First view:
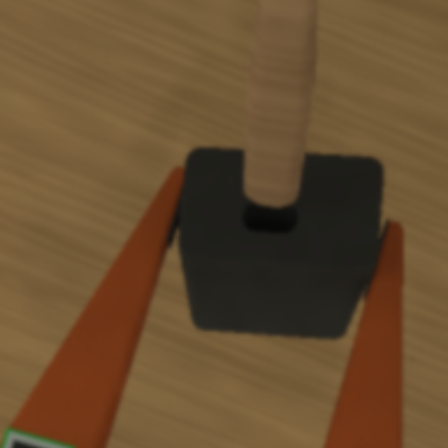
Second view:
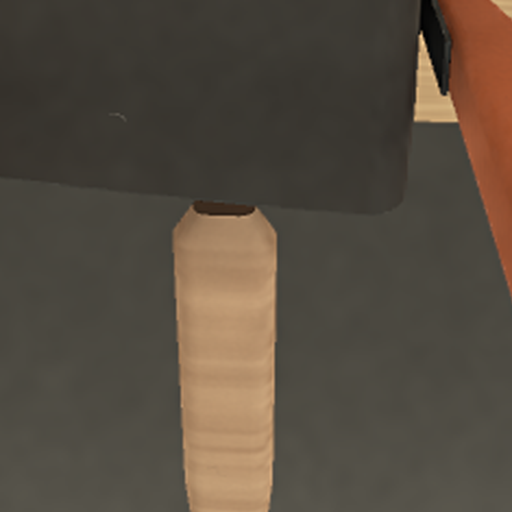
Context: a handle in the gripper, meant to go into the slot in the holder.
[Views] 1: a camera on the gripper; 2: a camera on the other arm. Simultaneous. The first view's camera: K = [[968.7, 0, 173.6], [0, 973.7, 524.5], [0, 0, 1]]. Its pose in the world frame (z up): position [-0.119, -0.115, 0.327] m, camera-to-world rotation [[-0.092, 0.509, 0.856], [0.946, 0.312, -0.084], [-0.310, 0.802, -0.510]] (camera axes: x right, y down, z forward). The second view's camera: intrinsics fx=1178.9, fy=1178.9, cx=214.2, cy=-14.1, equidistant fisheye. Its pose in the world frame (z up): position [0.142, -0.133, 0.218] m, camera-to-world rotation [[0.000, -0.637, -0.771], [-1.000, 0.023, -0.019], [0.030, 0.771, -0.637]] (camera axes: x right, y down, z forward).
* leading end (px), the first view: (270, 197)
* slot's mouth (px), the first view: (270, 217)
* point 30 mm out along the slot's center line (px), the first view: (274, 160)
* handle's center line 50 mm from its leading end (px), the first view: (282, 64)
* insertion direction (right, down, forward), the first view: [0.07, 0.06, 1.00]
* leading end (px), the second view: (224, 206)
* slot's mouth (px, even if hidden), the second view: (217, 153)
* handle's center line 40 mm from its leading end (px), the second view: (228, 447)
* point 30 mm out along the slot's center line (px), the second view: (220, 364)
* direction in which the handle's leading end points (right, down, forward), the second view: [-0.02, -0.91, -0.42]
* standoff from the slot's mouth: 8 mm
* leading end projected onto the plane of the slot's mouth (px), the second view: (223, 146)
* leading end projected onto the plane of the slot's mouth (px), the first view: (269, 211)
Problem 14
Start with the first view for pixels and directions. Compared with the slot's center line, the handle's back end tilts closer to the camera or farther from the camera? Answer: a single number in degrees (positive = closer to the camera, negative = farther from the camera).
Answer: -3.1
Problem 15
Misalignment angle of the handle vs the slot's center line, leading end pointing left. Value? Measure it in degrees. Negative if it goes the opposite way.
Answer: +0.4
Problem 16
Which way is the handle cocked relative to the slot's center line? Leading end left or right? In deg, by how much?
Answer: left, 0.4°
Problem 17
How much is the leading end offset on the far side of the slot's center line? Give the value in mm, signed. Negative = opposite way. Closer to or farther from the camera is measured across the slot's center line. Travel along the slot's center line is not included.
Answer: +1
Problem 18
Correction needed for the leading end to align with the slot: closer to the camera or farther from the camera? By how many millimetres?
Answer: closer, 1 mm
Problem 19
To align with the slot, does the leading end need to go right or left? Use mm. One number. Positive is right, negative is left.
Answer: 0
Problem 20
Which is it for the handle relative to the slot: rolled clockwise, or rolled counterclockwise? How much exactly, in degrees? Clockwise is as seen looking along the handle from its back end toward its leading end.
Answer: clockwise, 6.5°
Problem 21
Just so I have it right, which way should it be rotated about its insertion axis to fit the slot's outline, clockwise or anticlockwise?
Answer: Anticlockwise
